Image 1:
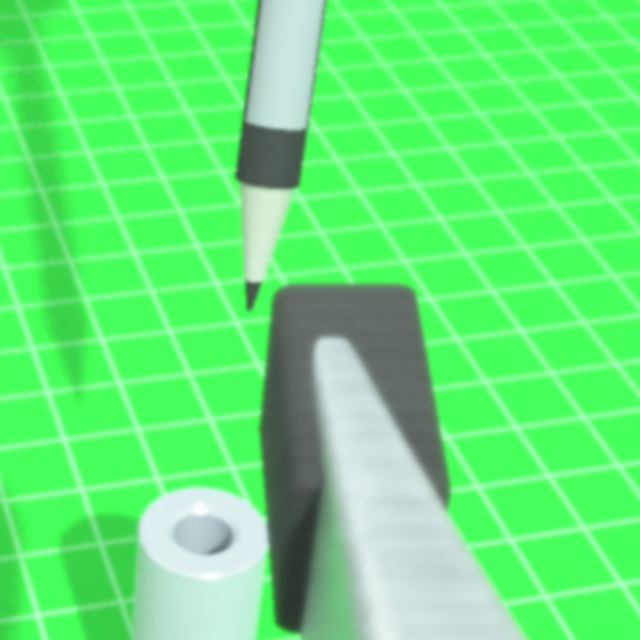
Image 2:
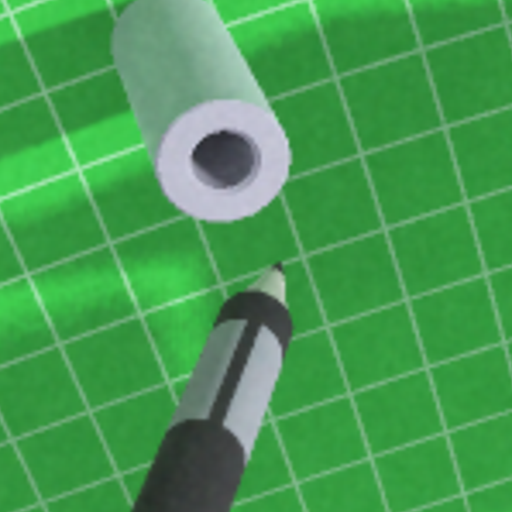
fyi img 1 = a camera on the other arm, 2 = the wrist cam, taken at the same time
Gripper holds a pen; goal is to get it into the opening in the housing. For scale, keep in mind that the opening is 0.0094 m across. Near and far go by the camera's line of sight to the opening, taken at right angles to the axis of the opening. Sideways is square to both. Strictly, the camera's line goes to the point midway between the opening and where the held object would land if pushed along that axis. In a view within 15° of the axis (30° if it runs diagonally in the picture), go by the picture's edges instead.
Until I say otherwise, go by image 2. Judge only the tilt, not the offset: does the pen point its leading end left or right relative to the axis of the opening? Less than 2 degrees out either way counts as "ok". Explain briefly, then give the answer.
Leading end at x=278, y=265
50 mm back along its center line: x=203, y=455
If it were straight, that would be at x=371, y=479
The difference has a component of 144.6 px left
At about 9.74 px/mm, that's 144.6 / 9.74 = 14.8 mm
Its back end leans asin(14.8 / 50) = 17° that way, so its leading end points right
Final answer: right
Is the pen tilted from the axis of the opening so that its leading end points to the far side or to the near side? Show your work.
Leading end at x=278, y=265
50 mm back along its center line: x=203, y=455
If it were straight, that would be at x=371, y=479
The difference has a component of 68.5 px to the near side
At about 8.07 px/mm, that's 68.5 / 8.07 = 8.5 mm
Its back end leans asin(8.5 / 50) = 10° that way, so its leading end points to the far side
Final answer: far side
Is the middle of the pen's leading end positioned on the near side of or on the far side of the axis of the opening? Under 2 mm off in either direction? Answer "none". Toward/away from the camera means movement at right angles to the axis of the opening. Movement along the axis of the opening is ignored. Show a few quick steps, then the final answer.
Image 2: leading end at x=278, y=265, opening at x=223, y=162
Image 1: leading end at x=249, y=310, opening at x=203, y=530
Let g be the gap along the axis, d the offset away from image 2's camera, and s the offset to the right in image 2
s ≈ 1.2 mm
In image 2 it looks 14.6 mm out along the axis: 0.42 g + 0.91 d = 14.6
In image 1 it looks 30.5 mm out along the axis: 0.73 g - 0.28 d - 0.63 s = 30.5
Solving: g = 41.6 mm, d = -3.2 mm
Final answer: near side
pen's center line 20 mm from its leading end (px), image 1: x=268, y=168
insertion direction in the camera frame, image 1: [-0.04, 0.78, 0.62]
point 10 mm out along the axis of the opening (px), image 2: x=235, y=189
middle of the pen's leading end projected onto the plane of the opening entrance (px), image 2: x=222, y=141
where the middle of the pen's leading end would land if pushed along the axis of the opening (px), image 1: x=225, y=531
